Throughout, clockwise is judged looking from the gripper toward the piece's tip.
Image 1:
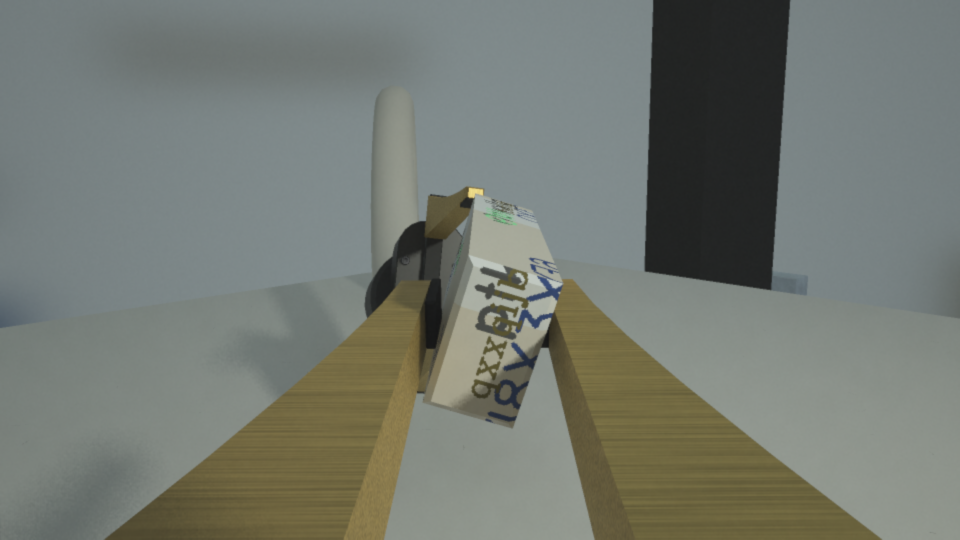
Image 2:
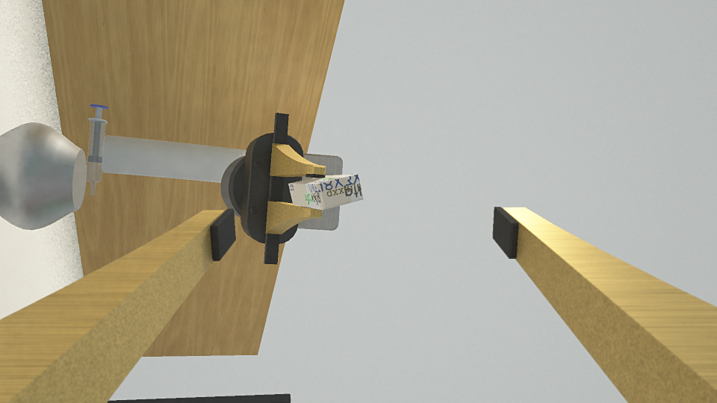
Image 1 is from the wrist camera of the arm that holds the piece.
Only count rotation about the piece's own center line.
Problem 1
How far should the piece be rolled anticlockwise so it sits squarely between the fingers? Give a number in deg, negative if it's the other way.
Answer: 18
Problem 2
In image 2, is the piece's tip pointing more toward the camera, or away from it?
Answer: toward
